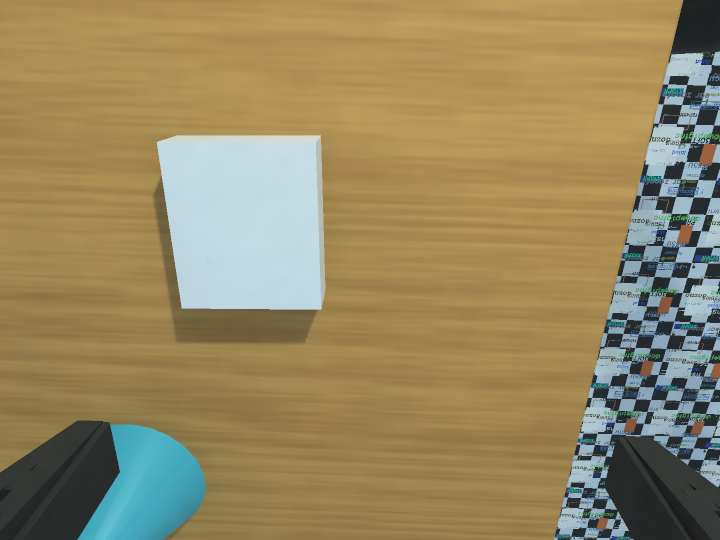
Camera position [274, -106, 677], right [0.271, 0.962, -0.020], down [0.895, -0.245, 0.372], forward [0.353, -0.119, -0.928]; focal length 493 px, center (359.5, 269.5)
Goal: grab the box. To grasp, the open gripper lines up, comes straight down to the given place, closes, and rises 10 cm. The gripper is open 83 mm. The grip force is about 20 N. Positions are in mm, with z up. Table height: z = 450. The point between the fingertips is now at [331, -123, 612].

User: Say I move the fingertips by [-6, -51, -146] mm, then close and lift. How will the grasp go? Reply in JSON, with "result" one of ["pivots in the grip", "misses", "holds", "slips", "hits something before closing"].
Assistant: {"result": "holds"}
